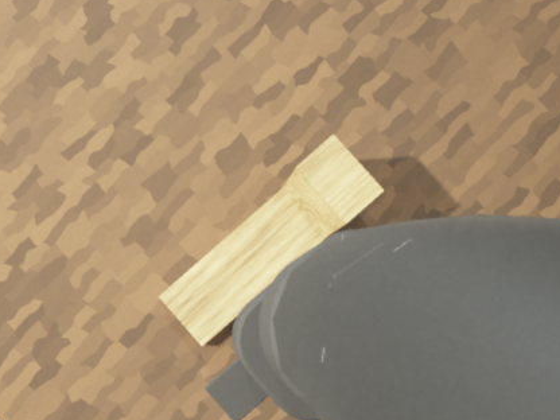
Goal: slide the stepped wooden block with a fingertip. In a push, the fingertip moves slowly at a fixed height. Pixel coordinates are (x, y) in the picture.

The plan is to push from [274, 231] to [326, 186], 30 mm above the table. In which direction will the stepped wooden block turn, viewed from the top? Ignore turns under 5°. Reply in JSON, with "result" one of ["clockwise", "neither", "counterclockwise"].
{"result": "neither"}
